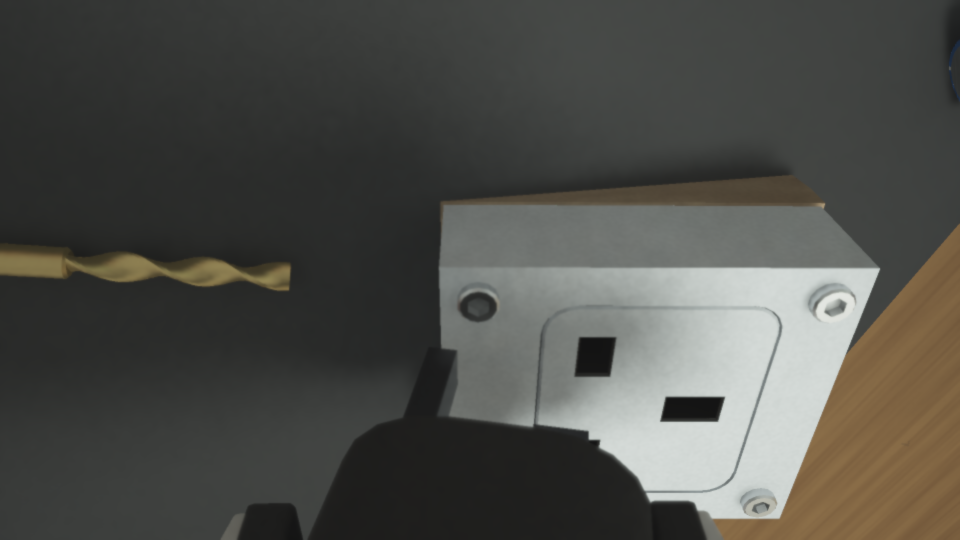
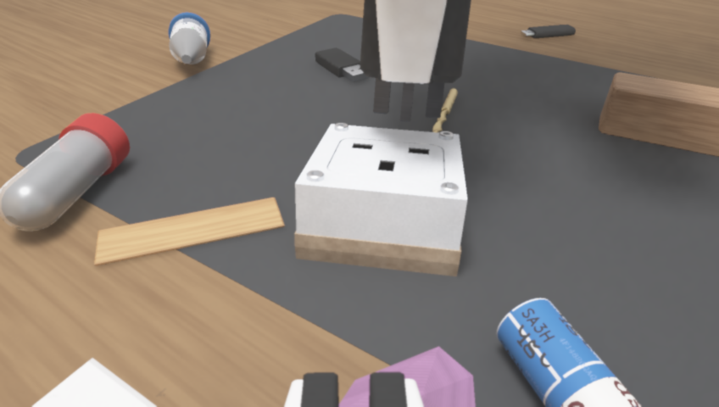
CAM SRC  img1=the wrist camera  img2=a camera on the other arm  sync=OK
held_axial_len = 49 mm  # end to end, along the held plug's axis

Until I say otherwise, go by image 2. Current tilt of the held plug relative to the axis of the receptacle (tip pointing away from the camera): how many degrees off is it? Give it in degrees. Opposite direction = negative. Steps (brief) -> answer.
If it were straight, the held plug would be seen about 73° from end-on
It's seen about 83° from end-on
Its rear end leans 83 - 73 = 10° away from the camera, so its tip points toward the camera
Answer: -10
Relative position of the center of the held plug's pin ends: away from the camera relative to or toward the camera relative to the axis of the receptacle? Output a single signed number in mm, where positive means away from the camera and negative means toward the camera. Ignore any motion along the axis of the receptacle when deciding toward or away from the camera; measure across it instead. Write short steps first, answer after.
Image 2: tip at (405, 118), receptacle at (388, 157)
Image 1: tip at (509, 428), receptacle at (646, 409)
Let g be the gap along the axis, d the offset away from image 2's camera, and s the offset to the right in image 2
s ≈ 5.6 mm
In image 2 it looks 16.4 mm out along the axis: 0.93 g + 0.38 d - 0.01 s = 16.4
In image 1 it looks -19.8 mm across the axis (right is positive): -0.95 d + 0.31 s = -19.8
Solving: g = 8.4 mm, d = 22.7 mm
Answer: +22.7
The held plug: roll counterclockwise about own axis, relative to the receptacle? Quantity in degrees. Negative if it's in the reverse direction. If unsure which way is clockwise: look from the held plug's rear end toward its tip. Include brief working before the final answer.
Across its tip, its midline runs from (371, 115) to (441, 121)
Matched to the receptacle, that would run from (371, 115) to (441, 121)
So it's rolled about 0°
Answer: 0
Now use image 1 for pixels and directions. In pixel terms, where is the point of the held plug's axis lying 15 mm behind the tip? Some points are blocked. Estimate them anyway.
(494, 513)
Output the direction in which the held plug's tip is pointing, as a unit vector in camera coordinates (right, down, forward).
[0.16, -0.53, 0.83]
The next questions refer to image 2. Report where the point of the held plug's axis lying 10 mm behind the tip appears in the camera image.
(408, 92)
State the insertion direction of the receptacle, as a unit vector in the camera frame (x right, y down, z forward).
[-0.04, 0.88, 0.47]
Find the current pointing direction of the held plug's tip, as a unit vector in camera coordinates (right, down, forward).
[-0.07, 0.95, 0.30]
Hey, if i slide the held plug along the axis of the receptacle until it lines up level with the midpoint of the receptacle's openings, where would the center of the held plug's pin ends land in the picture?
(404, 138)
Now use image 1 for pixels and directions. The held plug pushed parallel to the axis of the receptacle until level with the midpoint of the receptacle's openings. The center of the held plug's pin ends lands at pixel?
(506, 388)
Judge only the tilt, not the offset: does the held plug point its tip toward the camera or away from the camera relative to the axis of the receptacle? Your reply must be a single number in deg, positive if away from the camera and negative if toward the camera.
+3
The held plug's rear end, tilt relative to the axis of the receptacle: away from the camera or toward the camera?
toward
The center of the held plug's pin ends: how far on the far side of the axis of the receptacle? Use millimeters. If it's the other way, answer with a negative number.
-9.6
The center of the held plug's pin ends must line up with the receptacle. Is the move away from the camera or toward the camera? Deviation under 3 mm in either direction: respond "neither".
away
